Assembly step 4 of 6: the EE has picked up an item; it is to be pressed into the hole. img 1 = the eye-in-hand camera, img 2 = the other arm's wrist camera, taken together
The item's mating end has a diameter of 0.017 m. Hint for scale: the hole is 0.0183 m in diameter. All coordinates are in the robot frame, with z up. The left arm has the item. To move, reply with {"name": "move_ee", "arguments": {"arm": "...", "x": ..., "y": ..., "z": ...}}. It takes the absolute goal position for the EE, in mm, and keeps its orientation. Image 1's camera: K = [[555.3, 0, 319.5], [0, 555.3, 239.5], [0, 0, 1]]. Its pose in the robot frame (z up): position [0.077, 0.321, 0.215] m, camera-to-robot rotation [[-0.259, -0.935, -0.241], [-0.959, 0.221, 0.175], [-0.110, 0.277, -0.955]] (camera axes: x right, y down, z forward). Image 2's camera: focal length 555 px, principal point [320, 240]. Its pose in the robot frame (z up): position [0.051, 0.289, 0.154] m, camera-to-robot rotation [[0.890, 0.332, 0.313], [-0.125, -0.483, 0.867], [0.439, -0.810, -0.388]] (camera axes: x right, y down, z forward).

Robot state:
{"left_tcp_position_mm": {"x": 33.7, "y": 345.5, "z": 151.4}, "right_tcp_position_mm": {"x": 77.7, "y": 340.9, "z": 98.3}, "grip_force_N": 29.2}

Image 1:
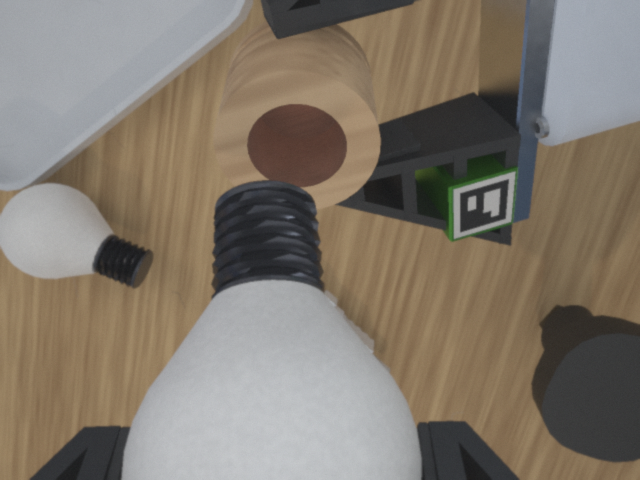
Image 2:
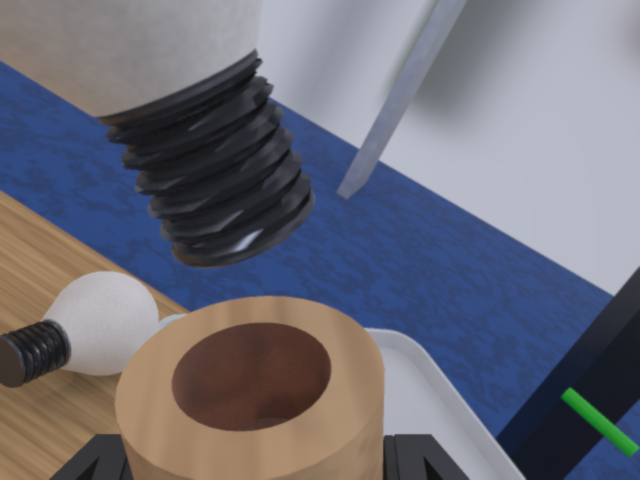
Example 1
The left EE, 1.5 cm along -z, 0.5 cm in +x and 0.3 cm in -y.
{"name": "move_ee", "arguments": {"arm": "left", "x": 38.7, "y": 342.5, "z": 136.4}}
